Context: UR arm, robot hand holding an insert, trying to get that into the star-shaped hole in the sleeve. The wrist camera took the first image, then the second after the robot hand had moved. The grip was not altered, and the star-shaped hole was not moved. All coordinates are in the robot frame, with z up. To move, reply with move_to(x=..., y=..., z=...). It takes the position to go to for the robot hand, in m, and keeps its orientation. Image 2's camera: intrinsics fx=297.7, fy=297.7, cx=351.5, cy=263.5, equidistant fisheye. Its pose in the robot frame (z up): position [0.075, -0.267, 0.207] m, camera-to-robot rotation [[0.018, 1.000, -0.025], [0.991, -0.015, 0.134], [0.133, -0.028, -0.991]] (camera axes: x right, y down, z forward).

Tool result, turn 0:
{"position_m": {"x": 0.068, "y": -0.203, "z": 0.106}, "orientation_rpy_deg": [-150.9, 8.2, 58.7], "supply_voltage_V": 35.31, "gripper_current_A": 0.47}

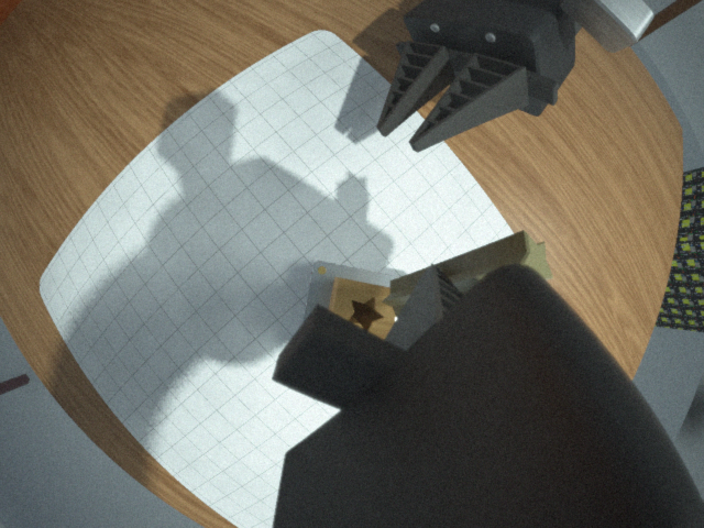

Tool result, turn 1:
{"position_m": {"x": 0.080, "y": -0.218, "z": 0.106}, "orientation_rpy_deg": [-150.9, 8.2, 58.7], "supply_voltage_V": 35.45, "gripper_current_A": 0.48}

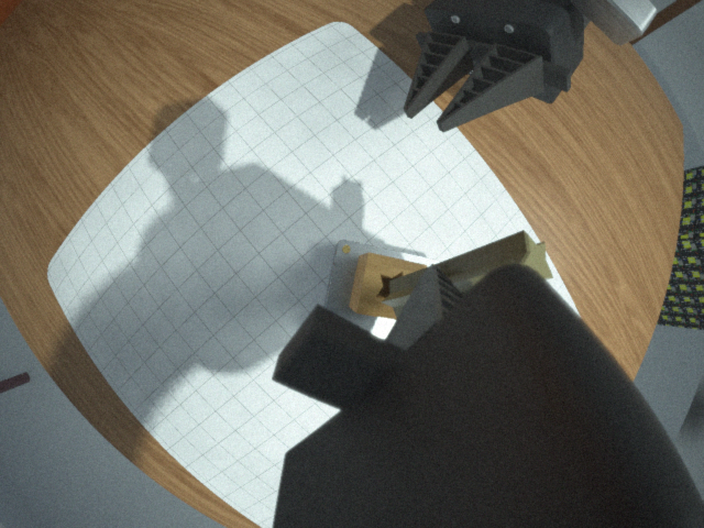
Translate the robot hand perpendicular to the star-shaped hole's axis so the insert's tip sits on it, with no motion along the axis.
move_to(x=0.076, y=-0.217, z=0.106)

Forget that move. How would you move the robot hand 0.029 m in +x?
move_to(x=0.109, y=-0.218, z=0.106)

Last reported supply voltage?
35.45 V

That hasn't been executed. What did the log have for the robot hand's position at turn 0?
{"x": 0.068, "y": -0.203, "z": 0.106}
